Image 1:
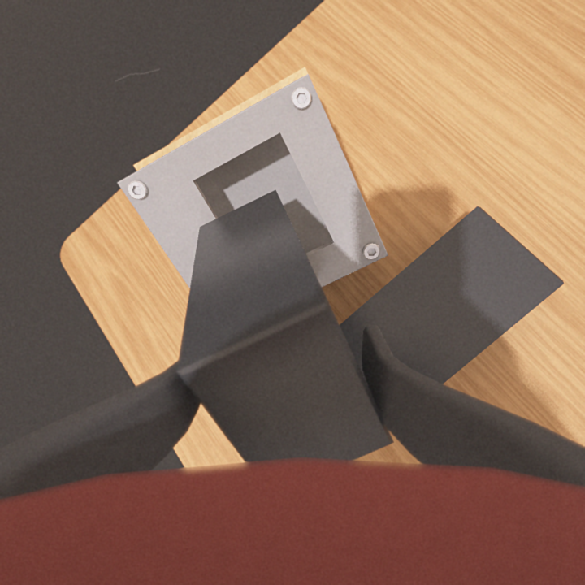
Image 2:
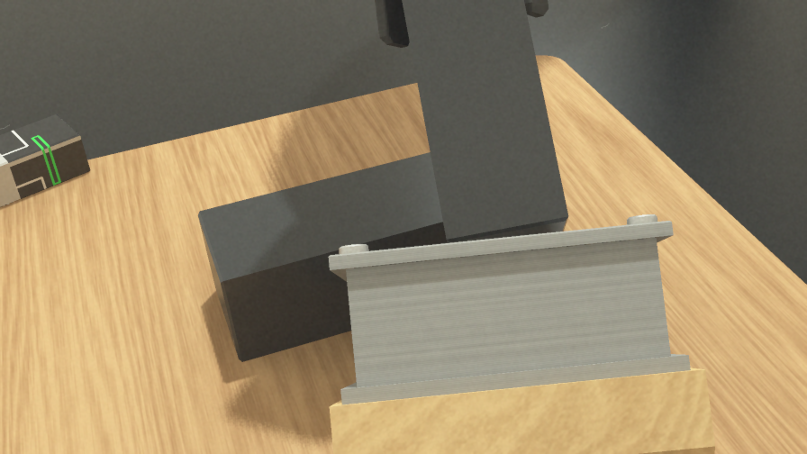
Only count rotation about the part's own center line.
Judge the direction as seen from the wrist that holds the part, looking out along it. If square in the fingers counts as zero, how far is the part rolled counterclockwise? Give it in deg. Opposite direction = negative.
24.2
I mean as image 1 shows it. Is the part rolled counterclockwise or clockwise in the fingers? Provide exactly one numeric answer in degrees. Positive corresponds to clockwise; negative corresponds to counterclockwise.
-24.2
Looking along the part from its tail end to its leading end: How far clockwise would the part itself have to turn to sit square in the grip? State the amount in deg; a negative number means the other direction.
24.2
